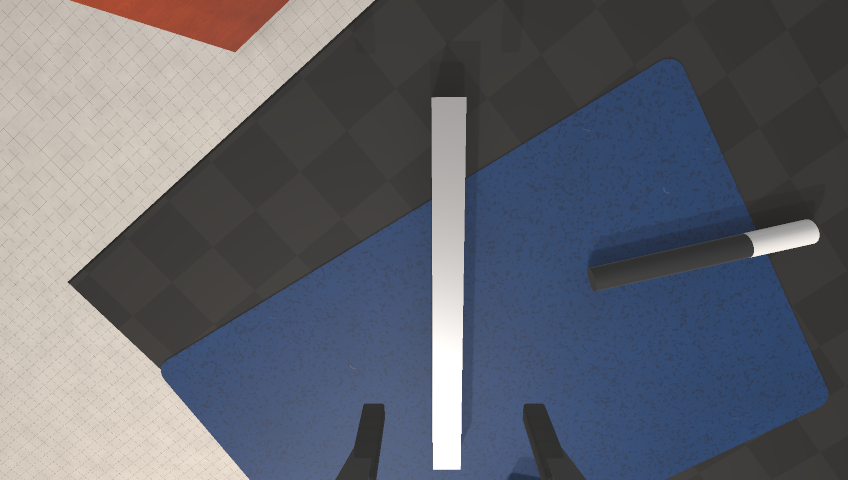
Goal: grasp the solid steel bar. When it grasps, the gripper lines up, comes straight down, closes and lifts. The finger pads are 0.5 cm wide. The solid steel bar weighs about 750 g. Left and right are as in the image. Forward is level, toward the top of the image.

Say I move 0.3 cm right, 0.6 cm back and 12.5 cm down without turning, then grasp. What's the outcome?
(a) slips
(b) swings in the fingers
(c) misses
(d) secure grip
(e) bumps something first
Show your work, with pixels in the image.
Open fingertips: [406, 302] and [490, 302]
Their height above the table: 1.4 cm
Way in: clear.
The fingers overlap it by 0.4 cm from their tips.
Width at the pads: 1.9 cm
Once gripped, the pads press on it head-on.
Weight: about 750 g
Center of mass: [447, 298], 0.1 cm horizontally from the middle of where it's gripped
The pads can hold that.
Answer: d

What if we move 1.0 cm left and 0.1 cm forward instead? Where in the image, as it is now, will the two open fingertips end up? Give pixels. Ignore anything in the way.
[360, 407] and [498, 408]

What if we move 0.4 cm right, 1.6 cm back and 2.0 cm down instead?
[398, 415] and [520, 415]

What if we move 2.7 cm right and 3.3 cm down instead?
[448, 368] and [566, 369]

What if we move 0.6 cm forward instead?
[384, 399] and [523, 399]

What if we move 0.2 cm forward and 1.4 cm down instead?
[387, 387] and [516, 388]
